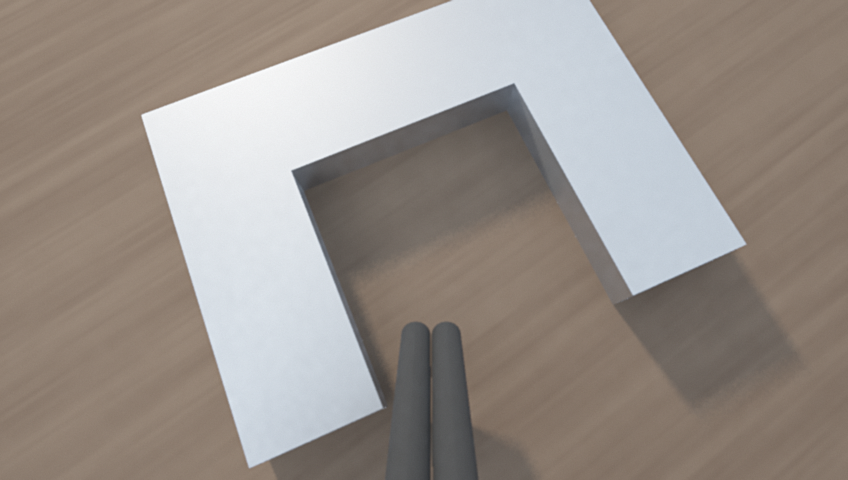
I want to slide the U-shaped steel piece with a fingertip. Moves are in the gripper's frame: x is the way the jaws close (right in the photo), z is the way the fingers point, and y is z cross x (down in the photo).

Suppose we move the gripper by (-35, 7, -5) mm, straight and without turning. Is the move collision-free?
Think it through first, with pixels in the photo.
Path of the gripper's tip: (431, 365) to (262, 405)
Height above the table: 8 mm to 8 mm
After 4 mm, a finger hits the U-shaped steel piece at (383, 407).
Answer: No
